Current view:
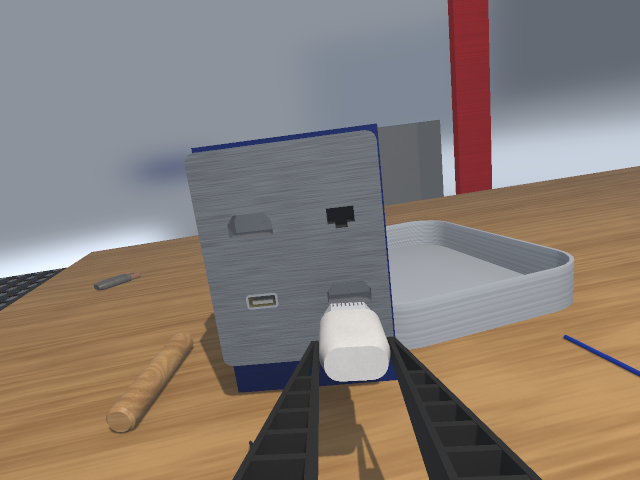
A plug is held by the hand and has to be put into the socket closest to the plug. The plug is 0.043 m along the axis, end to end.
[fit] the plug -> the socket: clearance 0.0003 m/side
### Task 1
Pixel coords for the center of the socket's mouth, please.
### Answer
(349, 292)
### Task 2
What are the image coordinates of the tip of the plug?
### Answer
(347, 313)
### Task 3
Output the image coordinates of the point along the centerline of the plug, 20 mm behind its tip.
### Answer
(351, 333)
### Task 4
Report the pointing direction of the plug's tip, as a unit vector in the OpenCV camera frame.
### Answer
[0.02, -0.19, 0.98]
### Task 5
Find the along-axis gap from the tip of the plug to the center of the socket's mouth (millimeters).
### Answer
17.8 mm
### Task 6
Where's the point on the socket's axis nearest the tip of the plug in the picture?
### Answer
(350, 308)
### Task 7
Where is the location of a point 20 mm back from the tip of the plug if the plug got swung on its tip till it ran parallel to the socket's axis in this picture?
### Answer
(349, 336)
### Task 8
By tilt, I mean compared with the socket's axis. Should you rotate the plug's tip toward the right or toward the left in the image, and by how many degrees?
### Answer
Toward the right, 2°
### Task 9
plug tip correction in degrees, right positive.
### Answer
2
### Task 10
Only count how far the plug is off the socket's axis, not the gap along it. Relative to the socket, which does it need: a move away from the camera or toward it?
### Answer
toward
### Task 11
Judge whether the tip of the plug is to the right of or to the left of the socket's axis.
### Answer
Left
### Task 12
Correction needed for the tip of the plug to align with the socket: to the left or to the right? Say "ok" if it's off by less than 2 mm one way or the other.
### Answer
ok
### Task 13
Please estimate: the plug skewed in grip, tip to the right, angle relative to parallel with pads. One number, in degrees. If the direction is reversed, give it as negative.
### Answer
0
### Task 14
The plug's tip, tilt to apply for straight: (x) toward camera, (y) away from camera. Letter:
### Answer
x
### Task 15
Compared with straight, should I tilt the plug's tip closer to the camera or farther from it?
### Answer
Closer to the camera.
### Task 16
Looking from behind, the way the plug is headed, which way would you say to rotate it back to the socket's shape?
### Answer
Counterclockwise.
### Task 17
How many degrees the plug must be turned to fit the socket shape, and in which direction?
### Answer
3° counterclockwise
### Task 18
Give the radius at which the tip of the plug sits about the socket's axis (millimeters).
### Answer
2.7 mm
